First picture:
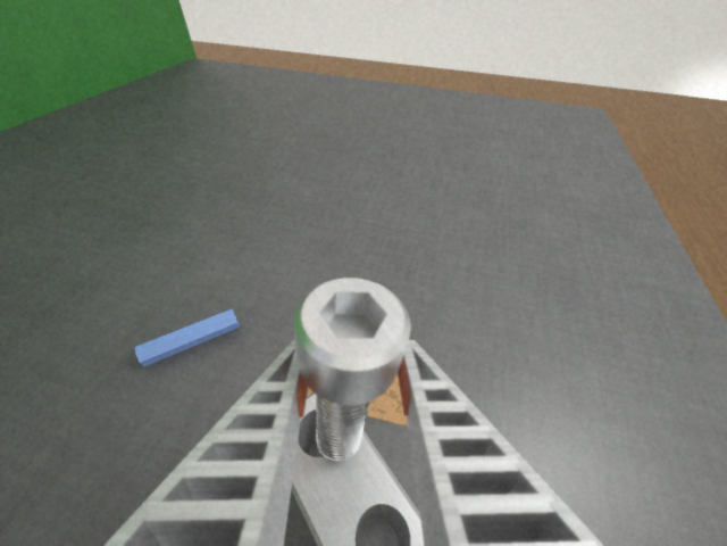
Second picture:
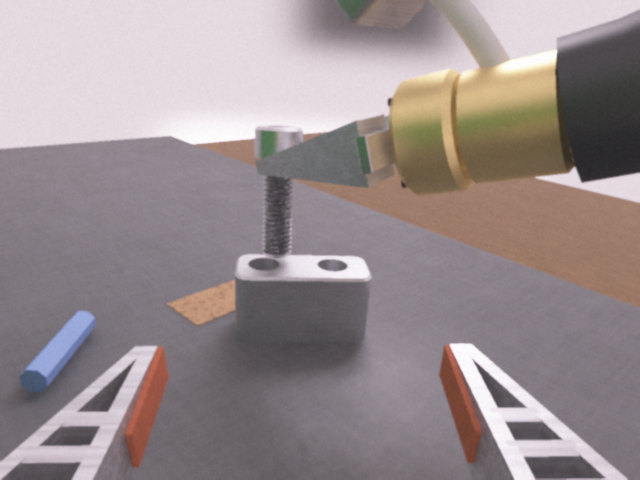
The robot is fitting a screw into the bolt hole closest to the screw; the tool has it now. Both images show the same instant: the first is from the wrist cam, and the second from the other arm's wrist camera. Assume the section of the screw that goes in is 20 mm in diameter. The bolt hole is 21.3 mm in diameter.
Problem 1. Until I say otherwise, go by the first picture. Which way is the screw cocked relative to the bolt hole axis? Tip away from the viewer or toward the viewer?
Toward

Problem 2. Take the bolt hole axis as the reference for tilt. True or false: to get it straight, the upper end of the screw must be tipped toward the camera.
True

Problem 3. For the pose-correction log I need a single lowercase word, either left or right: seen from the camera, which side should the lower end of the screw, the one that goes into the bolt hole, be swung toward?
right

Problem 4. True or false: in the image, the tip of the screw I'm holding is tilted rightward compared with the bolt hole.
False

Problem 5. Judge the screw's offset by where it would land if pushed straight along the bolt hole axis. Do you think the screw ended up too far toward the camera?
Yes

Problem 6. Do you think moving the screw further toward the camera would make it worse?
Yes

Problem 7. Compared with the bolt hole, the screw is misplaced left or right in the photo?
Right

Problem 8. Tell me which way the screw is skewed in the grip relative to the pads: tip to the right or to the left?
Left
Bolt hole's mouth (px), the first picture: (320, 431)
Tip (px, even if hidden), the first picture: (338, 437)
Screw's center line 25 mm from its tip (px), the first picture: (341, 413)
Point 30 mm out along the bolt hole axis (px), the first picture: (314, 407)
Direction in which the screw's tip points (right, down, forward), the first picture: [-0.10, 0.73, 0.67]
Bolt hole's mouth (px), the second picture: (263, 263)
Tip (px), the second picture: (276, 253)
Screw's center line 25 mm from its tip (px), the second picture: (277, 218)
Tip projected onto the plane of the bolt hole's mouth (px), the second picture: (276, 261)
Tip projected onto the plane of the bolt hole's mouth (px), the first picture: (338, 441)

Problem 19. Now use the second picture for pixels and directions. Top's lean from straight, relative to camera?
6° away from the camera.

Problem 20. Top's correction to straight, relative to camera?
6° toward the camera.

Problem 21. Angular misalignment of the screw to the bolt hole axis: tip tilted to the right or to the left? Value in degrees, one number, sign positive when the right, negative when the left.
+1

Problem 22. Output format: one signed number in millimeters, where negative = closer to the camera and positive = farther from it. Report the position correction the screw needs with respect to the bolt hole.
-4.7

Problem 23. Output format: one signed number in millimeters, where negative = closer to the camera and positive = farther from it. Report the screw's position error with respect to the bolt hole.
4.7
